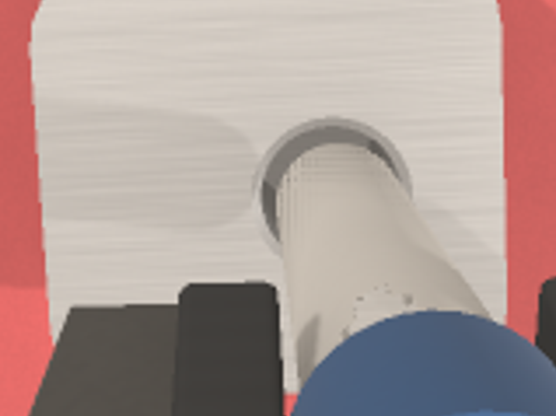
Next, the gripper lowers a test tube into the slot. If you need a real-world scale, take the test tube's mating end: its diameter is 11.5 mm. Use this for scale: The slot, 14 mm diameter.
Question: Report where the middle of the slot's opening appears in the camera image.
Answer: [332, 197]

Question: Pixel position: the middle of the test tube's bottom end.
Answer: [337, 202]

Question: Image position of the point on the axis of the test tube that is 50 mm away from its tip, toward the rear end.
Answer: [395, 355]

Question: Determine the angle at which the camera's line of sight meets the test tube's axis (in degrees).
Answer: 11 degrees

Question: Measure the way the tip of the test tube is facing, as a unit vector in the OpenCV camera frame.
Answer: [0.01, -0.15, 0.99]

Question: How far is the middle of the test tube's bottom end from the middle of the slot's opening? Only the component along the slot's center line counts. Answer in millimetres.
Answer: Hard to tell from nearly end-on: probably 0 to 15 mm. A side view would settle it.

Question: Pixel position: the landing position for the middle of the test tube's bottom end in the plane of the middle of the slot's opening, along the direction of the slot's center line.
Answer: [331, 187]

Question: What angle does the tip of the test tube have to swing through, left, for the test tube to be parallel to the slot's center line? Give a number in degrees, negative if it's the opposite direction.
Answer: 0

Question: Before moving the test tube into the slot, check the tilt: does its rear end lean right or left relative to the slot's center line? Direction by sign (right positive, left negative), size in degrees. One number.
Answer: 0

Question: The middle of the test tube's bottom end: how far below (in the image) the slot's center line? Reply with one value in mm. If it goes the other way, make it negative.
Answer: -1.1

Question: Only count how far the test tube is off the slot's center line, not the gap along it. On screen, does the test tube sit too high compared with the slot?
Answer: Yes
